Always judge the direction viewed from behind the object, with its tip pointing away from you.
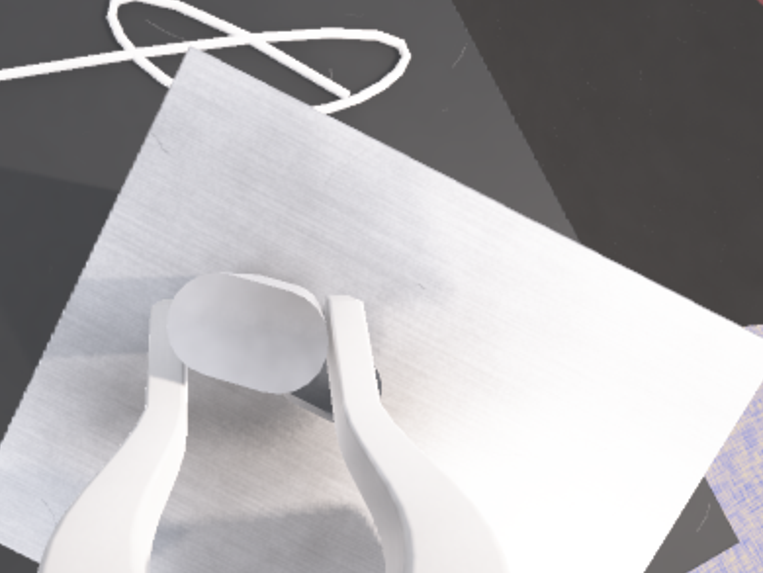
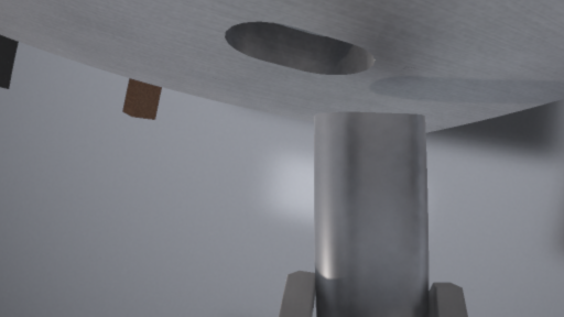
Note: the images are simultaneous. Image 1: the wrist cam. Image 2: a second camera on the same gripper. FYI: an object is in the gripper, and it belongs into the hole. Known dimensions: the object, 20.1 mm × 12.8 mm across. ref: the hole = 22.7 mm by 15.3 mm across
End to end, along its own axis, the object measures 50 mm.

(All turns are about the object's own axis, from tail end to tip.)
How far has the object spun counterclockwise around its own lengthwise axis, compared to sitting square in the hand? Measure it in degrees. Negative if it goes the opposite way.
-17

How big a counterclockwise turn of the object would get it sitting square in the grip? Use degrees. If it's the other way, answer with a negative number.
17
